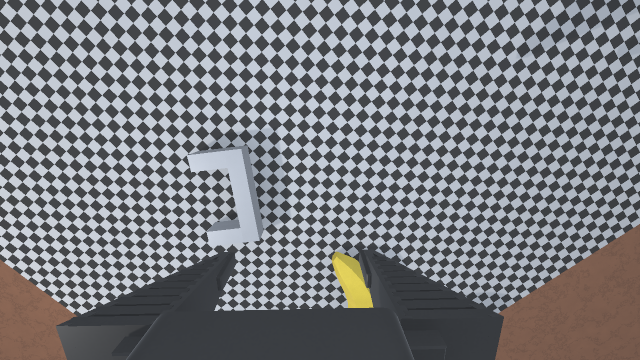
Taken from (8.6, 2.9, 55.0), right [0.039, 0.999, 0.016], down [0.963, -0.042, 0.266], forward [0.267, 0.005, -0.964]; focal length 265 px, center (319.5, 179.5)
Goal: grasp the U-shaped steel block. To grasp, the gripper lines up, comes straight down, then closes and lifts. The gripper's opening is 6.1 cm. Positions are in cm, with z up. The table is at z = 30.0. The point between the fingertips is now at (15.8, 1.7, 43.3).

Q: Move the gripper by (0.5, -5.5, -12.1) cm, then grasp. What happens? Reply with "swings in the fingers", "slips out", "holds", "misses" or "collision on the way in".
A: holds
